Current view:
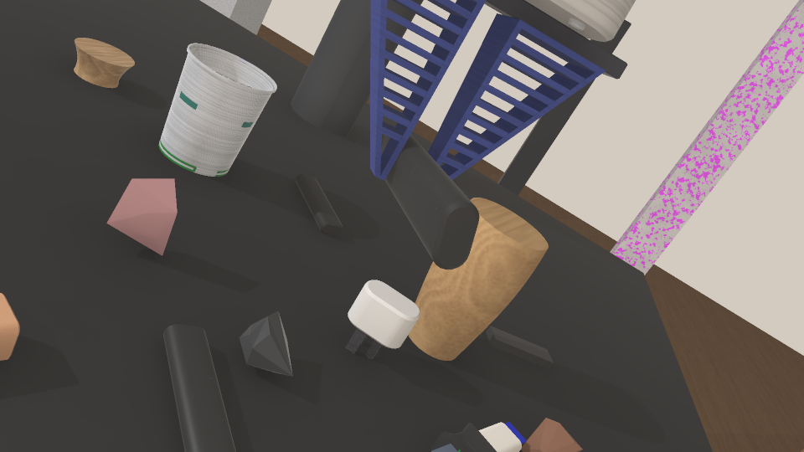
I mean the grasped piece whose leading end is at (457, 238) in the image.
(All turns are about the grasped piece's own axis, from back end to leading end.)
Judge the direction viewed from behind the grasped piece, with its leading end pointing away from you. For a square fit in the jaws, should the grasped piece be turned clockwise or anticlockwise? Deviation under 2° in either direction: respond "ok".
anticlockwise
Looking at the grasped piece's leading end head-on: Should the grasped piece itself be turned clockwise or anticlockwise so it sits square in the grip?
clockwise
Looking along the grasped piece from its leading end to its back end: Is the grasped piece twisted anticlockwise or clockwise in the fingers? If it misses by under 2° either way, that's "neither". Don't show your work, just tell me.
anticlockwise
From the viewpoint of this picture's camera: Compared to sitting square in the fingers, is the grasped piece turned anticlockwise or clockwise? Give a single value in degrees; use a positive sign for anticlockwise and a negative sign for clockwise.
15
